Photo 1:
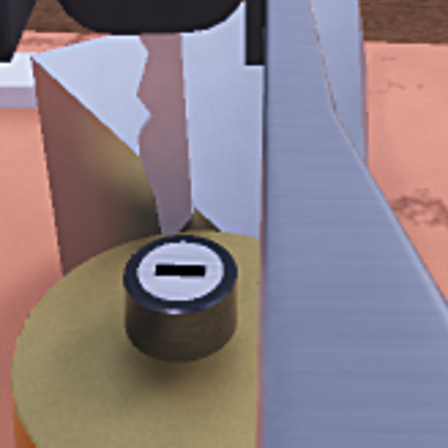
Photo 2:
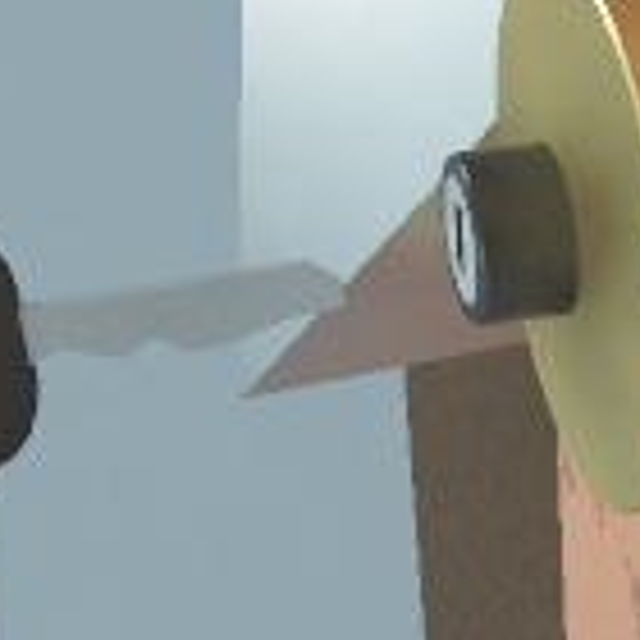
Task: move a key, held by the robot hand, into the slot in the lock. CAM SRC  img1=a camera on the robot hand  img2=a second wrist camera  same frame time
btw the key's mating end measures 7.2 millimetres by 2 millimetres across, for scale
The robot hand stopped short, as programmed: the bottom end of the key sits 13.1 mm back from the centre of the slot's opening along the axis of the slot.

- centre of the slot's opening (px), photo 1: [180, 270]
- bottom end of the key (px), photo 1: [170, 230]
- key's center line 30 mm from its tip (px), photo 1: [156, 40]
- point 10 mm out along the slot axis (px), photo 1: [179, 216]
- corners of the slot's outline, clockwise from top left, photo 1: [156, 263], [206, 265], [205, 277], [154, 275]
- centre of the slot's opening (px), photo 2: [460, 240]
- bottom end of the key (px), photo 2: [343, 291]
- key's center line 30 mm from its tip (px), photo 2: [43, 337]
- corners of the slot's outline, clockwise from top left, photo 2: [455, 199], [461, 209], [465, 280], [459, 270]
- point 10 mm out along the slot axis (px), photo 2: [361, 253]
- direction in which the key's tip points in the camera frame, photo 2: [0.98, -0.16, -0.14]
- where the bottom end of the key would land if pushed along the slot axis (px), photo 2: [478, 274]
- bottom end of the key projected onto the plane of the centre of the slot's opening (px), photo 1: [171, 303]

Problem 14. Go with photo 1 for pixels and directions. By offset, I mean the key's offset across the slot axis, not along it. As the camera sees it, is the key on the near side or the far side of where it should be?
the near side

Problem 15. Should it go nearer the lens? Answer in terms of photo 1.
No

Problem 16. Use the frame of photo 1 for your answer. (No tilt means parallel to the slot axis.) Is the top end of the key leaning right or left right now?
Left

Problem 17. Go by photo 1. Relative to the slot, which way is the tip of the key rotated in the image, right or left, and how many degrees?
Right, 2.9 degrees

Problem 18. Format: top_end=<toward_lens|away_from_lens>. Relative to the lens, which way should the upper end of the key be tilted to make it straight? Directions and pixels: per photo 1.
top_end=toward_lens
